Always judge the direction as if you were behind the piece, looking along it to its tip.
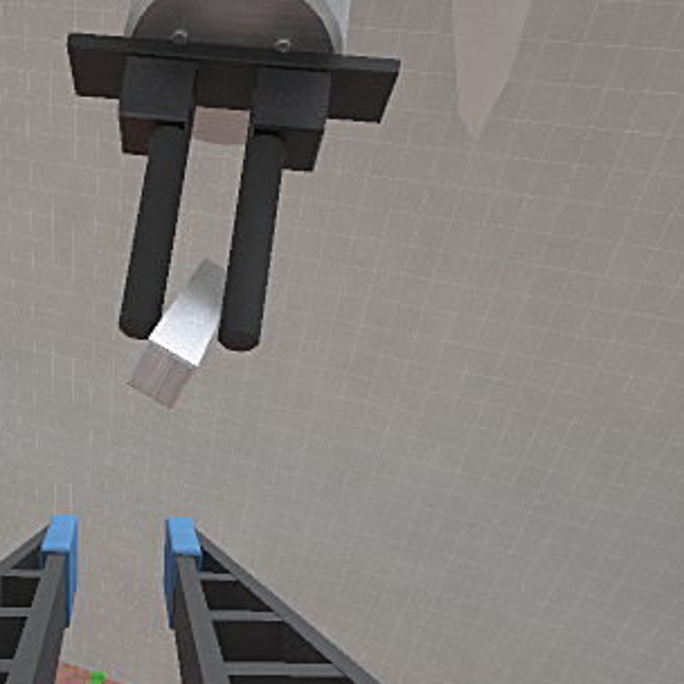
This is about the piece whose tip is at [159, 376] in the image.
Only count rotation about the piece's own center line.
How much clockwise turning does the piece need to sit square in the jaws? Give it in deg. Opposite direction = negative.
+22
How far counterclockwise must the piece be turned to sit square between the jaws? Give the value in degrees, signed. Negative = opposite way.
-22
